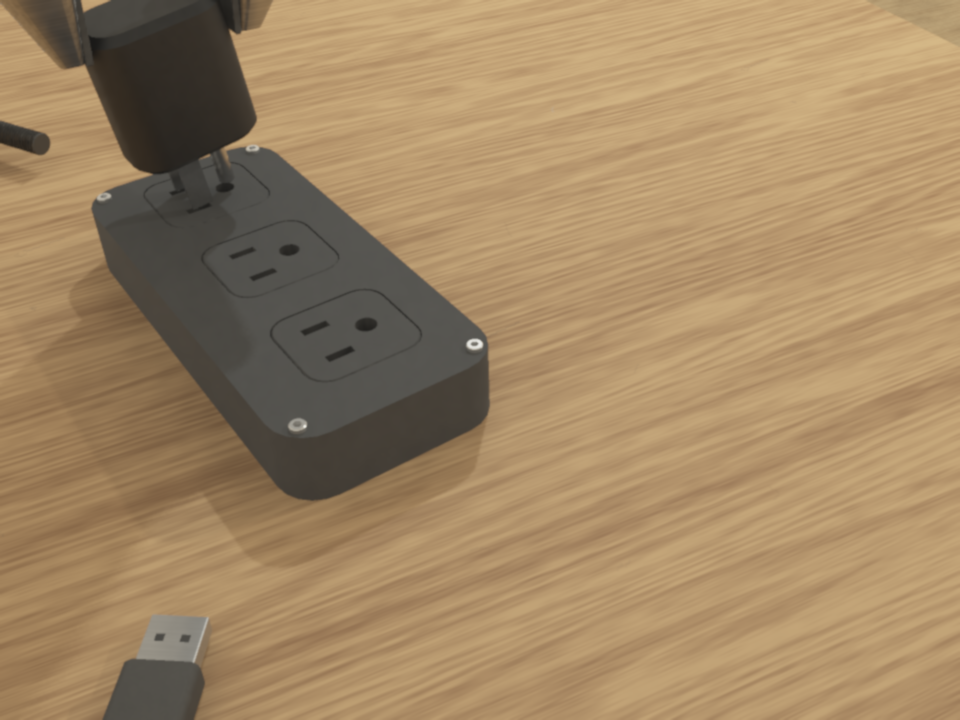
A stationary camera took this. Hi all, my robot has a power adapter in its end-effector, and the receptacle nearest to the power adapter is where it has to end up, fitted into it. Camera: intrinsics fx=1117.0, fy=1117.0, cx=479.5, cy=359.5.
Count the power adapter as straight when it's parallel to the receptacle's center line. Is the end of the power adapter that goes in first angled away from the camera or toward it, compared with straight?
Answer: away

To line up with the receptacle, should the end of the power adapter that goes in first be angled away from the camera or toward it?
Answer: toward

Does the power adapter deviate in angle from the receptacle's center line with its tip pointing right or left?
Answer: right

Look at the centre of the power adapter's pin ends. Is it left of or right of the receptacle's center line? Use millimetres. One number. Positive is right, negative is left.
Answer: +1.2

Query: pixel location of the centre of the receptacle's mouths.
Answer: (206, 193)

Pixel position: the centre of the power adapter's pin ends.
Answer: (209, 188)

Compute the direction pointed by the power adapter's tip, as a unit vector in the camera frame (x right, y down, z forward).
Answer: [0.14, 0.72, 0.69]

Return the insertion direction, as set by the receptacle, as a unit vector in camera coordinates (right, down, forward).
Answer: [0.02, 0.77, 0.63]

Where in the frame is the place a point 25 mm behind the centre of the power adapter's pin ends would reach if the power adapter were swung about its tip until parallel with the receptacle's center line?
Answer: (193, 110)

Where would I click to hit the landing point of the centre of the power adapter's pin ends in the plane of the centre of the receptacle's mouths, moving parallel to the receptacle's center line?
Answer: (211, 194)
